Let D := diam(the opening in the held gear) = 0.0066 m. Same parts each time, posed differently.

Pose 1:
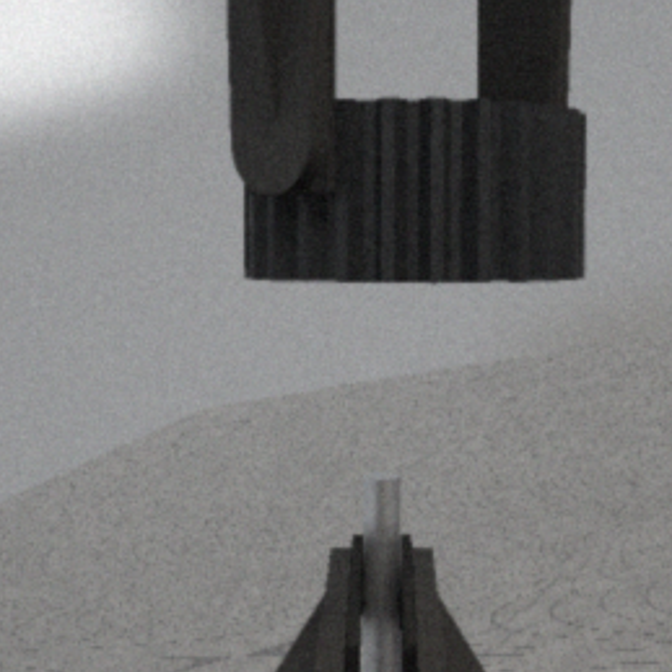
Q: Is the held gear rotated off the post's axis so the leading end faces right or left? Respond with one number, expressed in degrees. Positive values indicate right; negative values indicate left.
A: 0
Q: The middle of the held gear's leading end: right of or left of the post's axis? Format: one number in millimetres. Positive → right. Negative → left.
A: 4.2
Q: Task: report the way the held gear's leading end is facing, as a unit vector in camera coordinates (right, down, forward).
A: [0.00, 1.00, 0.07]
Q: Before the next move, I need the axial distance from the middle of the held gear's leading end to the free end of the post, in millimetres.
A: 27.1 mm

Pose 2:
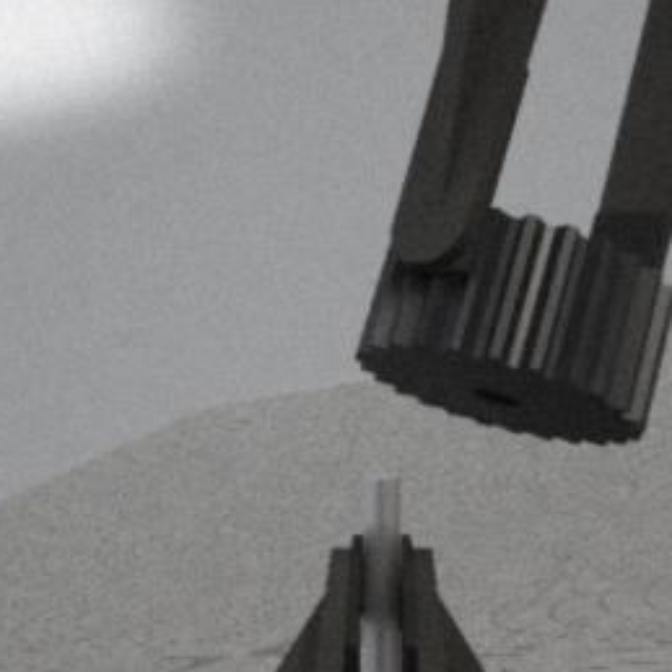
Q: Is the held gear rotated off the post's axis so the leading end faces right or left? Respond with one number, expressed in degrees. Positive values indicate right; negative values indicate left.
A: -15
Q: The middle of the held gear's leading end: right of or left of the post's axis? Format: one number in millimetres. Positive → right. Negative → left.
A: 15.8
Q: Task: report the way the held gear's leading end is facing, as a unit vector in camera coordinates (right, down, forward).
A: [-0.28, 0.92, -0.26]
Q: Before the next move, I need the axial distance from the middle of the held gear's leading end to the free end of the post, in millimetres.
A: 9.6 mm
